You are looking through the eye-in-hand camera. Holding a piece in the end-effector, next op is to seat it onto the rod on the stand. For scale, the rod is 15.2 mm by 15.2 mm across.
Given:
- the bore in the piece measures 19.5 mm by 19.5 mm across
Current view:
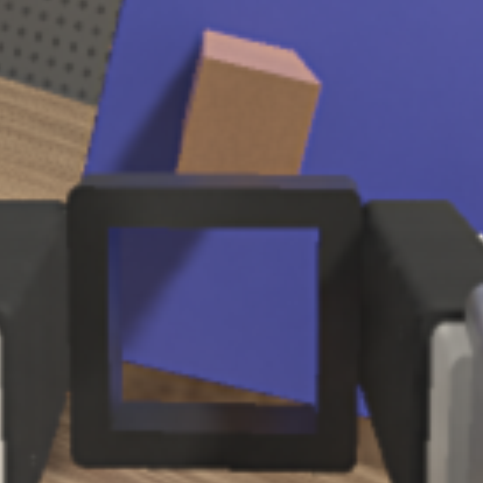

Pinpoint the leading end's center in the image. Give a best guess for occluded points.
[218, 308]
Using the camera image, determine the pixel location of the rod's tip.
[248, 128]
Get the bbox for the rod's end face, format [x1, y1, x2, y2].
[176, 56, 321, 199]
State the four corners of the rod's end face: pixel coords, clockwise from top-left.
[204, 56], [321, 84], [291, 199], [176, 172]
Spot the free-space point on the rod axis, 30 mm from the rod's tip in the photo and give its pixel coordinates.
[256, 165]
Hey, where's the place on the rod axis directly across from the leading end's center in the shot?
[260, 181]
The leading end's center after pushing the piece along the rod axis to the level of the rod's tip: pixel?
[216, 227]
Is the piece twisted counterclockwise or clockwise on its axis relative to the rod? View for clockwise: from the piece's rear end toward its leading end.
counterclockwise
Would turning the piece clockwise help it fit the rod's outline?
Yes.
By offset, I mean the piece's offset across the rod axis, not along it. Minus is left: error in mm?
-4.1 mm
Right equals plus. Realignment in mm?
4.1 mm
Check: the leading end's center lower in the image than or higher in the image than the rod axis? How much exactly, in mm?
12.8 mm lower
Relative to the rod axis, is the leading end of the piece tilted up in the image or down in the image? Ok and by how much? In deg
1° down
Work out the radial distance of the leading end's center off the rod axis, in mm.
13.4
